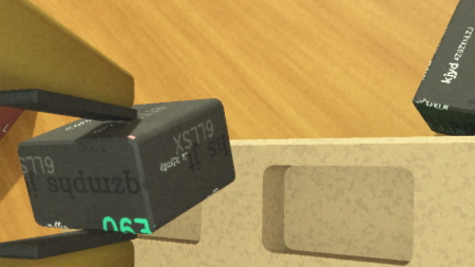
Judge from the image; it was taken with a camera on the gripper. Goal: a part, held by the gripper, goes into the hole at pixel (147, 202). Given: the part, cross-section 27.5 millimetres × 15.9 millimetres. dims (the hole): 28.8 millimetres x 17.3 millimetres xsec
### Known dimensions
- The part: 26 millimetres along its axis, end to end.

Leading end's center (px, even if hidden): [169, 142]
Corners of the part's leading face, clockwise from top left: [109, 109], [221, 99], [235, 179], [124, 178]
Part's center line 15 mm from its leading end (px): [120, 166]
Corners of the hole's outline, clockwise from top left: [100, 163], [202, 164], [201, 246], [100, 235]
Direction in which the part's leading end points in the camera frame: [0.64, -0.31, 0.70]
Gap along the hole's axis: 15.9 mm
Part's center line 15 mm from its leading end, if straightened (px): [117, 140]
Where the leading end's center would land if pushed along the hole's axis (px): [215, 144]
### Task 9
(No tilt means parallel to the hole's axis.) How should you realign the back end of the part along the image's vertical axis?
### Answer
Tilt it up
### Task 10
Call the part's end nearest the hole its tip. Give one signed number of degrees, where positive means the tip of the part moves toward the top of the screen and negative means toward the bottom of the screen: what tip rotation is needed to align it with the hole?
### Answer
-18.1
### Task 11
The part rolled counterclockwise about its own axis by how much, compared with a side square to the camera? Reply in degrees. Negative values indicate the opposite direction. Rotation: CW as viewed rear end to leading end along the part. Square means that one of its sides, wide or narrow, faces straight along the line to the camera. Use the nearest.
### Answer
-19.3
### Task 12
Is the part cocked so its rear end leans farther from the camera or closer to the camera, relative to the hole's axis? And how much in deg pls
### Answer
0.2° farther
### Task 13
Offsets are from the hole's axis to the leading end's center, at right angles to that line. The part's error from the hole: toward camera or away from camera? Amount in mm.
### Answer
Toward camera, 18.0 mm.
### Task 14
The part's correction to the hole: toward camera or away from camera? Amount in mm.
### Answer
Away from camera, 18.0 mm.
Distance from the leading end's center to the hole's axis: 21.8 mm
